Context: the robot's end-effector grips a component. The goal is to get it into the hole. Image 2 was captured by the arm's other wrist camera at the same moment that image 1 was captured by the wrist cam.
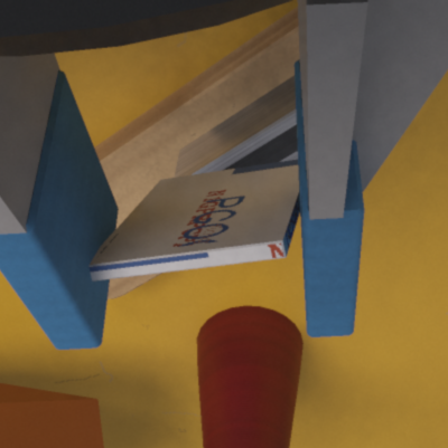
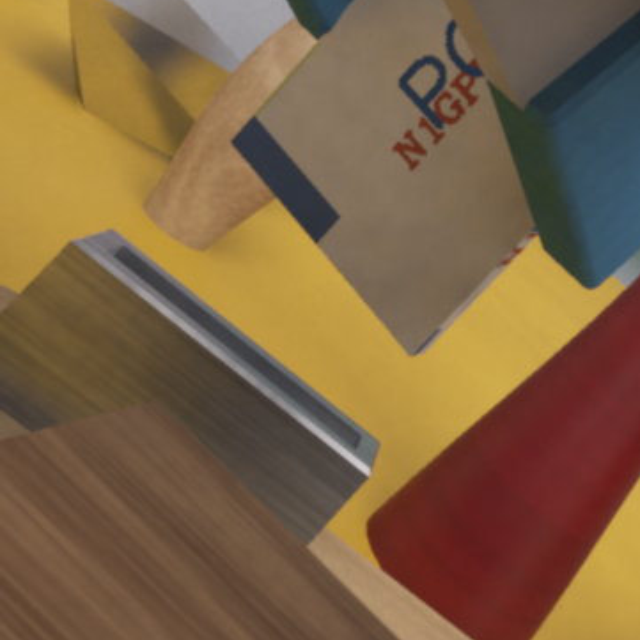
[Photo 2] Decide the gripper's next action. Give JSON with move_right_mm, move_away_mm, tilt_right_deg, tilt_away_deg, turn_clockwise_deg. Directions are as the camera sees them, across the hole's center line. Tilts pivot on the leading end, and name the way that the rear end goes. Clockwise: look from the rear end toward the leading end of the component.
{"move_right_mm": 0.5, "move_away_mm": 5.4, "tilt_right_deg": 0, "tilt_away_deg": 15, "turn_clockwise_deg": -22}
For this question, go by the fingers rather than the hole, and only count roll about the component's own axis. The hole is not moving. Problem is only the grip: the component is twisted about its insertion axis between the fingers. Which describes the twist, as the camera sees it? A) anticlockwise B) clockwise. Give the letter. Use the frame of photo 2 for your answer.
A
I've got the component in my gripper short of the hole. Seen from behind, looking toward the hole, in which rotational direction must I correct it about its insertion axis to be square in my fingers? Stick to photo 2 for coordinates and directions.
Clockwise
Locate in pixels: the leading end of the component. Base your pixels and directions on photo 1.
(235, 174)
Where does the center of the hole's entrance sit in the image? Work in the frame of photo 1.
(255, 163)
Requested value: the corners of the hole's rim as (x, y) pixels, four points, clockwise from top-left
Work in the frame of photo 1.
(189, 190), (312, 114), (325, 133), (203, 207)
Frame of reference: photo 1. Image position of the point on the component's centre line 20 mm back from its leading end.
(206, 223)
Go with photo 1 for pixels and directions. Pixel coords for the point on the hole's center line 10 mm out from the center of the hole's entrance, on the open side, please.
(254, 194)
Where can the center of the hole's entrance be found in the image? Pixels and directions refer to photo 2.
(240, 347)
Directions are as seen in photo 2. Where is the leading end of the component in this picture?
(324, 247)
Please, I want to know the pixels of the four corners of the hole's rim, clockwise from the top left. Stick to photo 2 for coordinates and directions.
(106, 250), (123, 244), (362, 435), (356, 449)
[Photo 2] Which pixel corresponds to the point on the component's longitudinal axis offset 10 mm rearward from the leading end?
(403, 160)
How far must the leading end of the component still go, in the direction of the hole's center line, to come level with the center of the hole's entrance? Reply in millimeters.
12.0 mm
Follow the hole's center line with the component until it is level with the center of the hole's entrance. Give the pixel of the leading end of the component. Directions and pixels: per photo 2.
(220, 358)
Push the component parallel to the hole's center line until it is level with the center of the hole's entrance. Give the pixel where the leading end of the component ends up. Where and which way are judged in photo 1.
(238, 137)
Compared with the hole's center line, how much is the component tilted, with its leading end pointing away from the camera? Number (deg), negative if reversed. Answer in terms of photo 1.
12
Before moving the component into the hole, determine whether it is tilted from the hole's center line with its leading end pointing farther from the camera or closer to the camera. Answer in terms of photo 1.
farther
